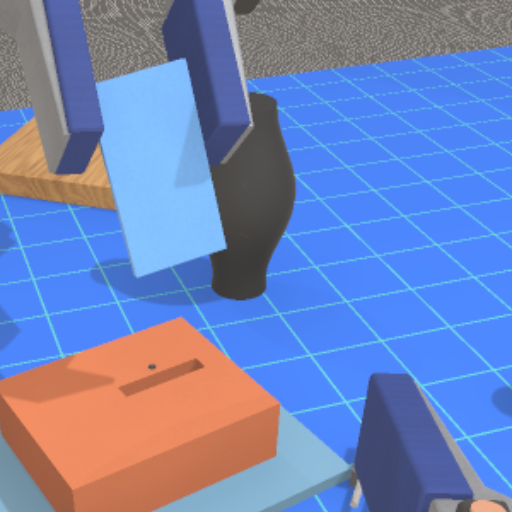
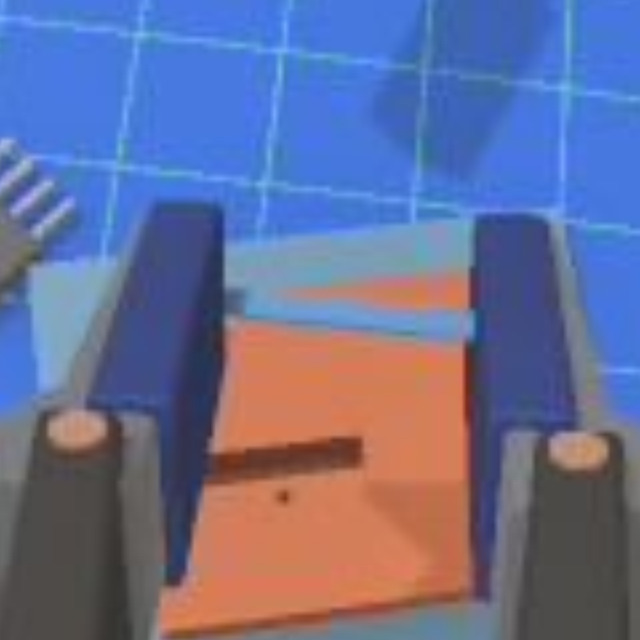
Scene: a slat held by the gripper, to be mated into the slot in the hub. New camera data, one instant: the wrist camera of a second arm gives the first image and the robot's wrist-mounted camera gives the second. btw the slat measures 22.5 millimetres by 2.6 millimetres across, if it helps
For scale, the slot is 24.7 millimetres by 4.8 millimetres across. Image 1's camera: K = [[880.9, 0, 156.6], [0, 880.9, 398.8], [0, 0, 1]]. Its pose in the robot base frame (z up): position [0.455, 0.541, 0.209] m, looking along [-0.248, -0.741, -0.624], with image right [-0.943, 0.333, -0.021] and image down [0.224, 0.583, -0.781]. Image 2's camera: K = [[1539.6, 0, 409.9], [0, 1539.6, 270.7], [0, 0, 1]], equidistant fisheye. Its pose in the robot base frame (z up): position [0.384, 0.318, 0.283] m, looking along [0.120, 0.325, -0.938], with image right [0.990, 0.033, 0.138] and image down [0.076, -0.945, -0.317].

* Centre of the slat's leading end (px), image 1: (180, 262)
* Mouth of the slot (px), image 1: (162, 377)
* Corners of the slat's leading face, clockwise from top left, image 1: (133, 275), (222, 246), (226, 248), (136, 278)
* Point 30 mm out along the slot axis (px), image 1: (159, 280)
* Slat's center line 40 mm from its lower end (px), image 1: (138, 85)
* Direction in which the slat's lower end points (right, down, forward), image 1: [0.24, 0.88, 0.42]
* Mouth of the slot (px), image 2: (279, 461)
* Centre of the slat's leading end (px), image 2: (288, 313)
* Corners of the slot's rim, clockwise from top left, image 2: (191, 455), (360, 434), (366, 466), (196, 488)
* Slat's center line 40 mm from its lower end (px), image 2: (361, 314)
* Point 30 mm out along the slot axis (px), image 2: (292, 413)
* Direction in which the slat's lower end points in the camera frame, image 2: [-0.25, 0.02, 0.97]
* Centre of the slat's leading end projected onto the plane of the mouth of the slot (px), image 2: (270, 393)
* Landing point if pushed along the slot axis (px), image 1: (181, 397)
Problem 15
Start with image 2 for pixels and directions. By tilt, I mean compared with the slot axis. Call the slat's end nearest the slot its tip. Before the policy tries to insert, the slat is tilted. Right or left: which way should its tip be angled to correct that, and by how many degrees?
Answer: Right, 7 degrees
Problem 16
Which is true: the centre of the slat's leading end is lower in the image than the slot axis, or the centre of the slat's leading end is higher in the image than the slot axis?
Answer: Higher
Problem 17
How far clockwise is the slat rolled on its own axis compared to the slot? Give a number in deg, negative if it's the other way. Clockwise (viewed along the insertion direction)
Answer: 12
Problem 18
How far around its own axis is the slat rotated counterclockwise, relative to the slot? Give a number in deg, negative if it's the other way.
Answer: -12
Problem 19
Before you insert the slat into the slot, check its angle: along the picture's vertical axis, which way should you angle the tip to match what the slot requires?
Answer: Down
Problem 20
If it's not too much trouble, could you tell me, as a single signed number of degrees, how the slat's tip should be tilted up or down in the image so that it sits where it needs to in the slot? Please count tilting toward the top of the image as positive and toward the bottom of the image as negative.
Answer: -17°
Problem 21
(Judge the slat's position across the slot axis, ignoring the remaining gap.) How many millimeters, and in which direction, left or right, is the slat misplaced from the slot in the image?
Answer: 1.4 mm, left
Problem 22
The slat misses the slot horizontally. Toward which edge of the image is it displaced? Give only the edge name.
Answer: left
